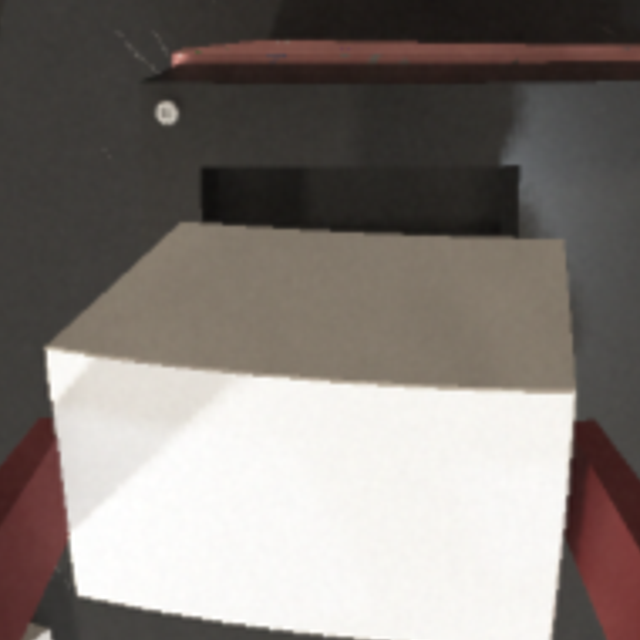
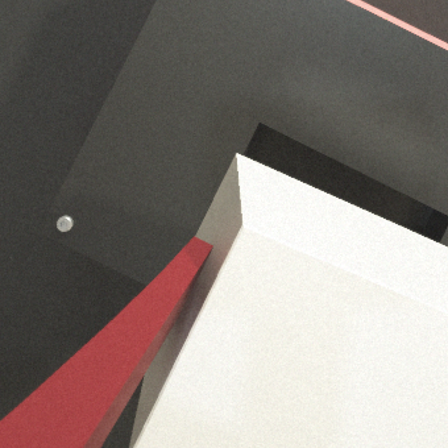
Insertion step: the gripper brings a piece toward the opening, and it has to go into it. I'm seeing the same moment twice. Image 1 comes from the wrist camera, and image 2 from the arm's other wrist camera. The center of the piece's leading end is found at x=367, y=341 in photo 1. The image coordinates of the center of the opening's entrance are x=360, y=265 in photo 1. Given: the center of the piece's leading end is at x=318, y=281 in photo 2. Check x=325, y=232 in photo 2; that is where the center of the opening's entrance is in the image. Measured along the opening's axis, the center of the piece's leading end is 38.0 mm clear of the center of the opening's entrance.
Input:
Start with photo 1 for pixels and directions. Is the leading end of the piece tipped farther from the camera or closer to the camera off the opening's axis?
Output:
closer

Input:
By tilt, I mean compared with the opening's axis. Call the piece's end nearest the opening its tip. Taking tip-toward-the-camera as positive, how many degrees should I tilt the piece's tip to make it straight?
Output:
-4 degrees
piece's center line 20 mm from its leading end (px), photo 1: x=344, y=401
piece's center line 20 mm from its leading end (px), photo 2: x=332, y=322

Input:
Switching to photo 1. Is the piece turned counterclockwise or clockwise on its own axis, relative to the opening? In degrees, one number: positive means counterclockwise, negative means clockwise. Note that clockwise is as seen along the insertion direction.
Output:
0

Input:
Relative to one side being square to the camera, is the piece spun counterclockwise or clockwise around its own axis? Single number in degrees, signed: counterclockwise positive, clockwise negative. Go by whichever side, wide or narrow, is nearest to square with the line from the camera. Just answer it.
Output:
18
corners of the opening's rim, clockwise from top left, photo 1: x=200, y=165, x=519, y=165, x=514, y=355, x=204, y=355
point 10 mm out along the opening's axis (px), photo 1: x=360, y=280
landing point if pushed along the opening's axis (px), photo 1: x=364, y=274
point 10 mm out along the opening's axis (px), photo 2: x=323, y=244

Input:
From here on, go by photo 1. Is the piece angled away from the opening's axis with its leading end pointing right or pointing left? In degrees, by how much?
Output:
10° right

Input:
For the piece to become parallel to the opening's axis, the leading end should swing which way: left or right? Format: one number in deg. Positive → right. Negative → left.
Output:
-10
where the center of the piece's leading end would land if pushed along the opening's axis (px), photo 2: x=325, y=225

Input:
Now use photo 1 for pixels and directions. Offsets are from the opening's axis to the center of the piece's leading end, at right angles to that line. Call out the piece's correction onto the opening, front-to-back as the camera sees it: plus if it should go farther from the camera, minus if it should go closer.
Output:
-1.8 mm

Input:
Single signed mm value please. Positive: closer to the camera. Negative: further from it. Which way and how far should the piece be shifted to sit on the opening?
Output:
1.8
